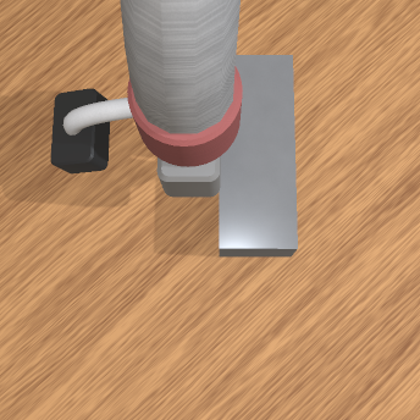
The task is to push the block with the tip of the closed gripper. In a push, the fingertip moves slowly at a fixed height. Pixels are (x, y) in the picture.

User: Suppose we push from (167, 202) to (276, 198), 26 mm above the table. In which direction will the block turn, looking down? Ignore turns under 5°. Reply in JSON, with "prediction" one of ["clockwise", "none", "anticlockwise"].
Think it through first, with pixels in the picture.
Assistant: In the picture, it goes mostly right.
The center of mass is at (255, 157).
The push's line passes below the center of mass.
Pushing right, below the center of mass, turns it counterclockwise.
Answer: {"prediction": "anticlockwise"}
